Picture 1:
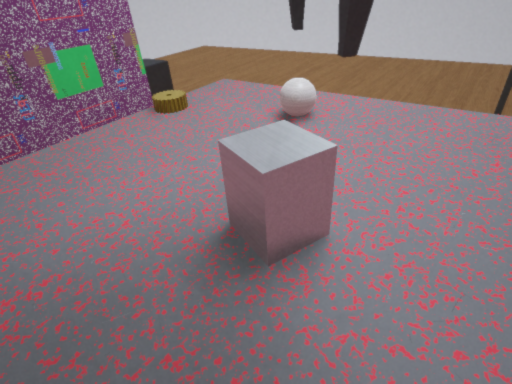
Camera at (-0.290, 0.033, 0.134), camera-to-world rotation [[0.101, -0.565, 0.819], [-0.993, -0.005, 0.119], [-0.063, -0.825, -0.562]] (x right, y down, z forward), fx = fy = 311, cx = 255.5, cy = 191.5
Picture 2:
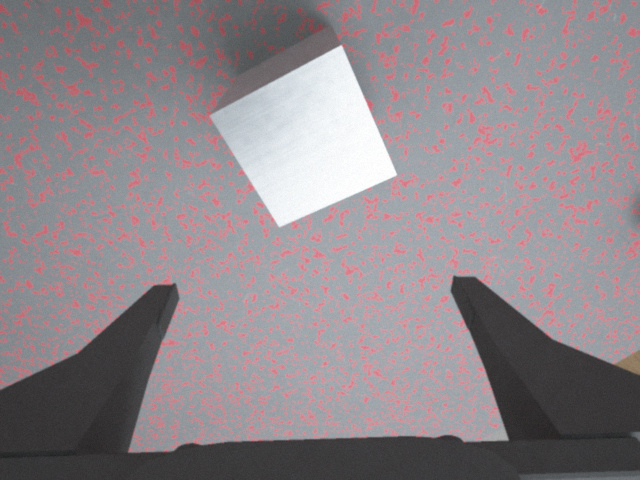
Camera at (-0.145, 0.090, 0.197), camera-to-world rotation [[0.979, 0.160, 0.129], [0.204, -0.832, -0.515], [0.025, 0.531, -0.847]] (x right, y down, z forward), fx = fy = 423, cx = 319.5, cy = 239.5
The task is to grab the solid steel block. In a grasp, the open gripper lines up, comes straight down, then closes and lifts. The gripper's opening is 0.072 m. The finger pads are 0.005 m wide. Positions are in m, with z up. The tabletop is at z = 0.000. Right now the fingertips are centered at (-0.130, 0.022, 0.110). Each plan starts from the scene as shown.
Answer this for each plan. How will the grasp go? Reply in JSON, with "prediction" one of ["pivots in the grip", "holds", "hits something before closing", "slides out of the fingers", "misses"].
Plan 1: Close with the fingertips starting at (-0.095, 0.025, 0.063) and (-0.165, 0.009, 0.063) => {"prediction": "misses"}
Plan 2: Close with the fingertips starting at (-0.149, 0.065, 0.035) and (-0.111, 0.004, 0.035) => {"prediction": "holds"}
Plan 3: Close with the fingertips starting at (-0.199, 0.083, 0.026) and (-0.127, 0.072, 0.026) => {"prediction": "hits something before closing"}
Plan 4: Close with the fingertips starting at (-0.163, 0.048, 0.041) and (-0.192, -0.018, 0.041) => {"prediction": "hits something before closing"}
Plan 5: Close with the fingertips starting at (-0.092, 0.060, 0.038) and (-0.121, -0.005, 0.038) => {"prediction": "slides out of the fingers"}
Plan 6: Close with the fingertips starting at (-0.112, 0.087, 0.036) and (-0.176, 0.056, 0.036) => {"prediction": "slides out of the fingers"}
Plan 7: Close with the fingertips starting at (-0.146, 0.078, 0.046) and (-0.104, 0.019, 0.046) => {"prediction": "holds"}
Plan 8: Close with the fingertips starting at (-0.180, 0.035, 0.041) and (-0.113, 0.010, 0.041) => {"prediction": "slides out of the fingers"}
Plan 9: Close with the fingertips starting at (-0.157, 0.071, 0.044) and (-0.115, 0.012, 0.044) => {"prediction": "holds"}
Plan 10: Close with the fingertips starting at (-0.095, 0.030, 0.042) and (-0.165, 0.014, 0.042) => {"prediction": "slides out of the fingers"}
